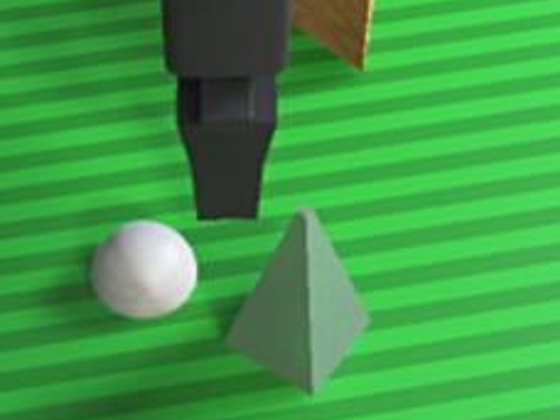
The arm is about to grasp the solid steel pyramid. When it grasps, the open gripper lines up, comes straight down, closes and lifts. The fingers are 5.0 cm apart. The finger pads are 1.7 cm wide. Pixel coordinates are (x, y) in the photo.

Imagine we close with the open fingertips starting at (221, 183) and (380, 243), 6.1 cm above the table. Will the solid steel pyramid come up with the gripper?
Yes
